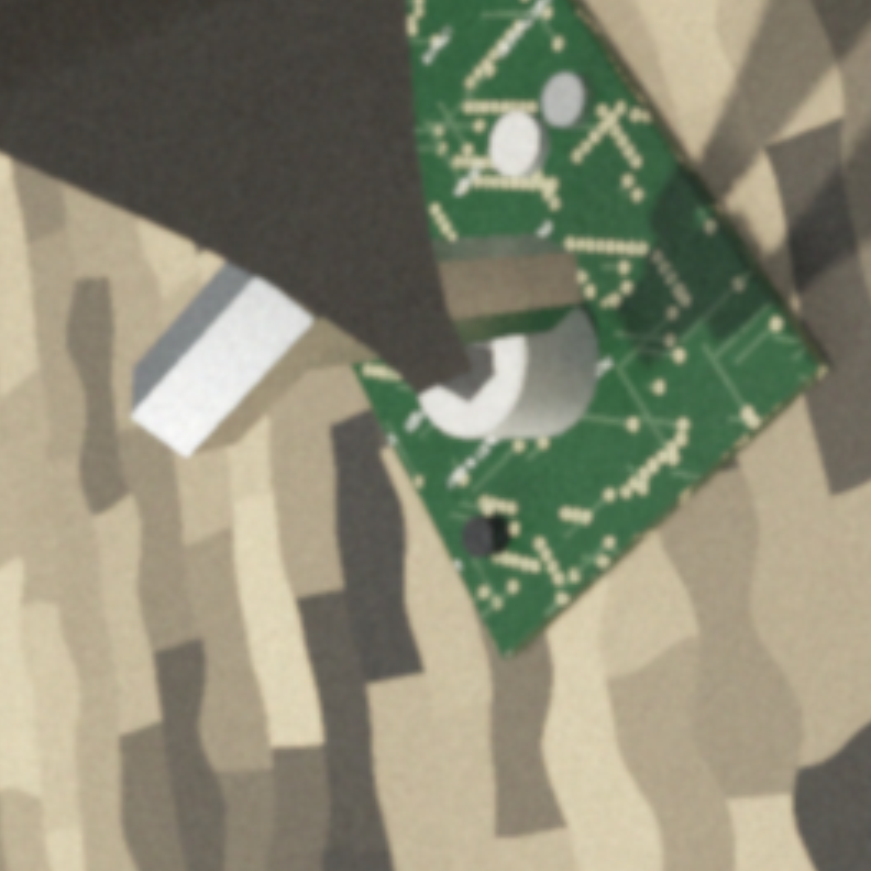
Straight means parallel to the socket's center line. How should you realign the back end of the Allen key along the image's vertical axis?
Tilt it up
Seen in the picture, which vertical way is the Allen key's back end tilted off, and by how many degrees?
Down, 9°
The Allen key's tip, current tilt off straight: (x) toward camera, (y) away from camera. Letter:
y
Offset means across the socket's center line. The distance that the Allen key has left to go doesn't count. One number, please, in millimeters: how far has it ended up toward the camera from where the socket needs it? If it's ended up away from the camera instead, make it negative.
+18.4 mm
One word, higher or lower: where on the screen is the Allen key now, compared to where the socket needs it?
higher
